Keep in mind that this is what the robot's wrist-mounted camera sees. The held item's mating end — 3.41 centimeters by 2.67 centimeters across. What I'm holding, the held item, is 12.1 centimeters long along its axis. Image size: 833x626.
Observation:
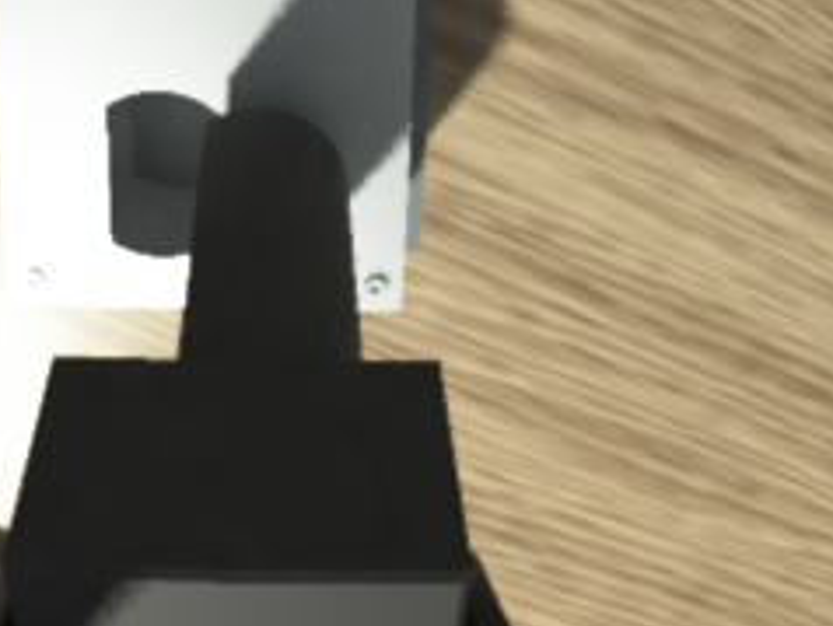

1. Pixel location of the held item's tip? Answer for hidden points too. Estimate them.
(258, 184)
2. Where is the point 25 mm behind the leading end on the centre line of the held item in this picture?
(255, 256)
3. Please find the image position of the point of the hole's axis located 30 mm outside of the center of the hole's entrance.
(141, 236)
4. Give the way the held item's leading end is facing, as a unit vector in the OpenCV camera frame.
[0.02, -0.42, 0.91]
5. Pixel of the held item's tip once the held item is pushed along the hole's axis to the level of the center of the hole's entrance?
(259, 177)
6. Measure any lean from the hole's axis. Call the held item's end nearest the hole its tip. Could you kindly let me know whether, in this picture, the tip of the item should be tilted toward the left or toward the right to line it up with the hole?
The tip should be tilted toward the right.
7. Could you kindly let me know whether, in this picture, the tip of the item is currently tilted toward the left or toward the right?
The tip is tilted toward the left.
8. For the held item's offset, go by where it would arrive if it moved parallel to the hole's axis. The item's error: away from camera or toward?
Toward the camera.
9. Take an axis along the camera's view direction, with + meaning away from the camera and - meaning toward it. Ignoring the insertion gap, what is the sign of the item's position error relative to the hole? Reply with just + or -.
-
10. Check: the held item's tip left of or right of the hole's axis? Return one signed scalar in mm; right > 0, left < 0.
+19
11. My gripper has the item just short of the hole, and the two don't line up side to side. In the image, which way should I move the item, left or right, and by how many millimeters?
Left, 19 mm
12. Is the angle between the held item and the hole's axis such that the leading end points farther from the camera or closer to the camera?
Closer
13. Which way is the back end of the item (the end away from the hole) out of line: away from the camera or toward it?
Away from the camera
